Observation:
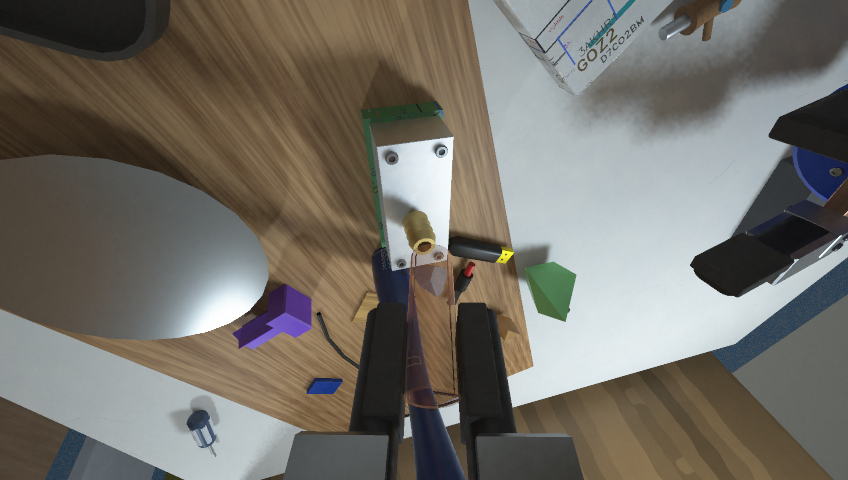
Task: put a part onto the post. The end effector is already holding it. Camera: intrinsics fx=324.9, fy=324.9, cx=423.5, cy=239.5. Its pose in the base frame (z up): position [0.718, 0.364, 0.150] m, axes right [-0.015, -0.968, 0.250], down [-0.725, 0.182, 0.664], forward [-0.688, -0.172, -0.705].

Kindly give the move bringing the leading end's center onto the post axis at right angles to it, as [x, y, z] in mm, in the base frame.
[-5.4, -0.3, 0.0]

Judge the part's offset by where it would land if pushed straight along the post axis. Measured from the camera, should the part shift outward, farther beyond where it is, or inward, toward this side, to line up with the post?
Outward

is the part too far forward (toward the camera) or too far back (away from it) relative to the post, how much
too far forward, 5.3 mm

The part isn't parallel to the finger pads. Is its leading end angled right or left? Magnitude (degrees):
0°

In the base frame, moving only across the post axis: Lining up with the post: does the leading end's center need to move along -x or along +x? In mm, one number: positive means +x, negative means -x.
-5.4

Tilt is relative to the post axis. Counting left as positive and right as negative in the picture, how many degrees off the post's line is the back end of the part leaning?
15°

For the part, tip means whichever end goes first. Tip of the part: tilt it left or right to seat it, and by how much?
Left by 15°

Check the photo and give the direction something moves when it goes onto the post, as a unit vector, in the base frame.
[0.00, 0.00, -1.00]
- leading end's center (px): [431, 258]
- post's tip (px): [424, 246]
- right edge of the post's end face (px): [435, 242]
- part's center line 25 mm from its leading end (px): [431, 309]
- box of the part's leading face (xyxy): [410, 243, 451, 271]
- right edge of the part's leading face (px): [451, 254]
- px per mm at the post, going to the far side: 1.5
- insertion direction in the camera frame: [-0.25, -0.66, 0.70]
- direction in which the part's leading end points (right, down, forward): [0.01, -0.69, 0.72]
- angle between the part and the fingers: 0°
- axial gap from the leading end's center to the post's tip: 12.5 mm
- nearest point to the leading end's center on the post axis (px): [432, 266]
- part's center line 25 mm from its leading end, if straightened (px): [450, 307]
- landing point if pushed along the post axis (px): [423, 238]
